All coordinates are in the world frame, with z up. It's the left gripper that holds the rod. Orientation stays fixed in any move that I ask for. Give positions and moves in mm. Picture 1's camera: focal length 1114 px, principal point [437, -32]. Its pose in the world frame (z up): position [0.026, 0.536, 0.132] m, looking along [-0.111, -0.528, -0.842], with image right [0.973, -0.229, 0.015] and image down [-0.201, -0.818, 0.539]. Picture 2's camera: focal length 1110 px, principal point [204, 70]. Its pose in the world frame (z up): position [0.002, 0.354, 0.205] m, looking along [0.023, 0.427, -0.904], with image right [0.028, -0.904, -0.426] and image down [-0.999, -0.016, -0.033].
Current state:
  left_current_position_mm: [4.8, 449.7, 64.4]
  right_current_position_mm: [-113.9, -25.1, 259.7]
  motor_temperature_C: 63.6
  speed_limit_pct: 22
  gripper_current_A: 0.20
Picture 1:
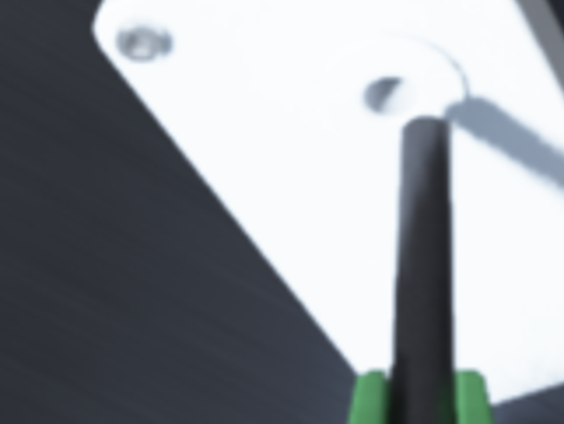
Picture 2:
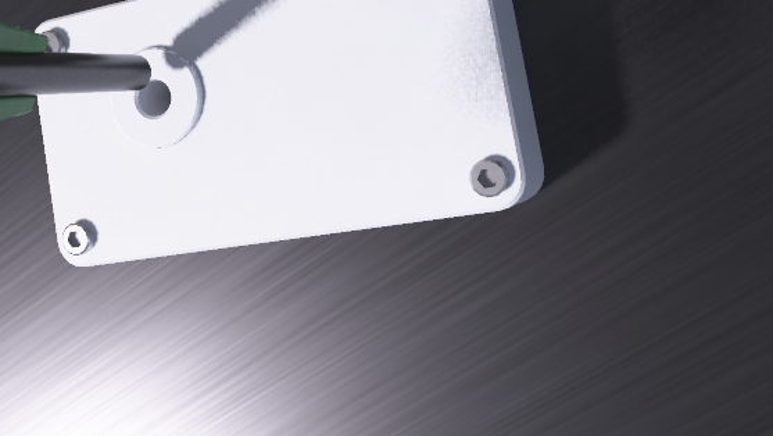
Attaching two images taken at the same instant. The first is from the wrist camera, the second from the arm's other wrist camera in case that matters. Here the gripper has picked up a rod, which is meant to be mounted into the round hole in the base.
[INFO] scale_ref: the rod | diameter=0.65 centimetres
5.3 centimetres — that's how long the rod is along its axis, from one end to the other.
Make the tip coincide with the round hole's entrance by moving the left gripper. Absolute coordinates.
[0.4, 449.8, 56.9]
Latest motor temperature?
63.6 C
